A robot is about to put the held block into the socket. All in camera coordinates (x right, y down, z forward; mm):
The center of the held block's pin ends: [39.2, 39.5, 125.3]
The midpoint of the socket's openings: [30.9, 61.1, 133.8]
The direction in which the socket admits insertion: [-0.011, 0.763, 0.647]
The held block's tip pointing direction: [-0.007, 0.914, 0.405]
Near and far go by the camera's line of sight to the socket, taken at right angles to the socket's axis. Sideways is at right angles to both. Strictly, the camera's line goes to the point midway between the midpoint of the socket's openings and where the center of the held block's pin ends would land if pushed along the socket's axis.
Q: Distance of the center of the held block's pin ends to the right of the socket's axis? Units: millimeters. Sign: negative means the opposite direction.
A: 3.4
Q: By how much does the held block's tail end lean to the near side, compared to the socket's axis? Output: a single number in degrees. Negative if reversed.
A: -14
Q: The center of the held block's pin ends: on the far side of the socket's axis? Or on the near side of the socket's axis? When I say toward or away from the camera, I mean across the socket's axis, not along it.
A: Far side
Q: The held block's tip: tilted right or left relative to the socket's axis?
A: Right
